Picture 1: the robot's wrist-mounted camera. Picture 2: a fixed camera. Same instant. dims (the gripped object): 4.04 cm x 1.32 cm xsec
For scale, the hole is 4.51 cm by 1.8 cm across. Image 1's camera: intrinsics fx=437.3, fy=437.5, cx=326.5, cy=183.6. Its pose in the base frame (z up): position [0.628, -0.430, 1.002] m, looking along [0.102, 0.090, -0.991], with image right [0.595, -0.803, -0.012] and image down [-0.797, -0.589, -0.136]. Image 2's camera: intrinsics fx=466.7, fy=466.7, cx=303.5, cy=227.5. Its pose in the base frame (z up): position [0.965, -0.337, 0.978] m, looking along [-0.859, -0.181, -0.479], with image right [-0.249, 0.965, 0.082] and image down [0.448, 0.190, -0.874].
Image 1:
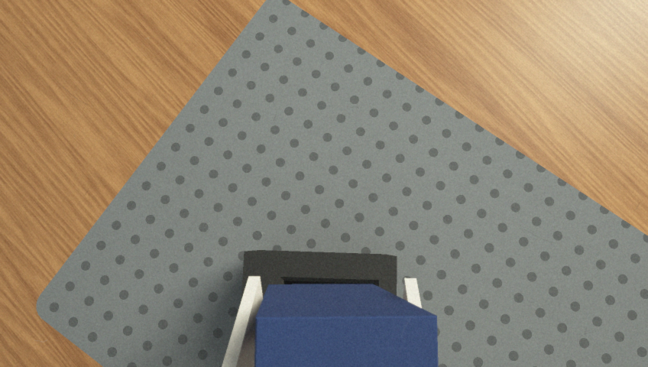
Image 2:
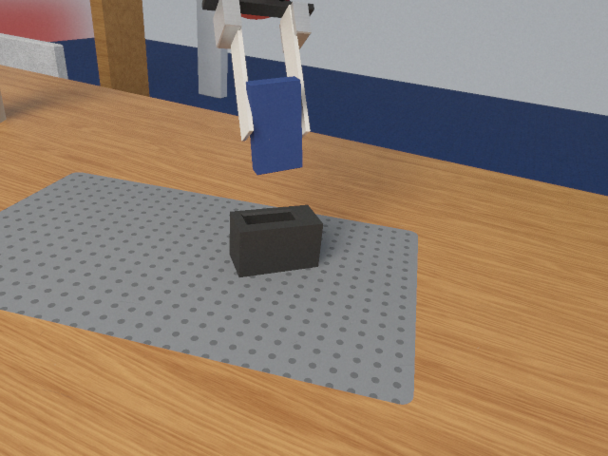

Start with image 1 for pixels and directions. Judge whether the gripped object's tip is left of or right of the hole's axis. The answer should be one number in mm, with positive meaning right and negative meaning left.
-2

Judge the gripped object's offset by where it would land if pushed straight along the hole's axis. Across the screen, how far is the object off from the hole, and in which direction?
2 mm to the left

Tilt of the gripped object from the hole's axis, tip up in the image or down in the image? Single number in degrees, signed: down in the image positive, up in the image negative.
0

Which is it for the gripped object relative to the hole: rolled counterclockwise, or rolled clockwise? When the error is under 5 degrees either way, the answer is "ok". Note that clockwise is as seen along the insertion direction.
ok

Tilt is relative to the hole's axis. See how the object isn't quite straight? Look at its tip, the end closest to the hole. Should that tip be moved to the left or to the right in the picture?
Right

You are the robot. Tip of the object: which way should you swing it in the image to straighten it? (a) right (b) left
a

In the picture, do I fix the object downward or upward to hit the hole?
Fix it downward in the picture.
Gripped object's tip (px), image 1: x=321, y=301
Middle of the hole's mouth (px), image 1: x=328, y=301
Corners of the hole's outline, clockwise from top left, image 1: x=283, y=280, x=374, y=284, x=374, y=321, x=281, y=318
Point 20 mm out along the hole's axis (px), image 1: x=328, y=306
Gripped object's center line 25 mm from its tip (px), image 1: x=327, y=312
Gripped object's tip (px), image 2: x=277, y=168
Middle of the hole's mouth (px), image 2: x=270, y=216
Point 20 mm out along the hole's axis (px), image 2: x=271, y=196
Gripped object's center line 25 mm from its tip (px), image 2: x=276, y=140
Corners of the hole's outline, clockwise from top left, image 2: x=243, y=214, x=290, y=209, x=296, y=218, x=248, y=223
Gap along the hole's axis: 49 mm
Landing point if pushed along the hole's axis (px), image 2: x=274, y=219
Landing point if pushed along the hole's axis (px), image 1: x=323, y=288

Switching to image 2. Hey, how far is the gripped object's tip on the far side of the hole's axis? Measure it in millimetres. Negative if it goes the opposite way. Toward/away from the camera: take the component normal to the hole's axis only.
-5

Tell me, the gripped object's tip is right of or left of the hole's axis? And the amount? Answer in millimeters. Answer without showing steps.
Right, 4 mm
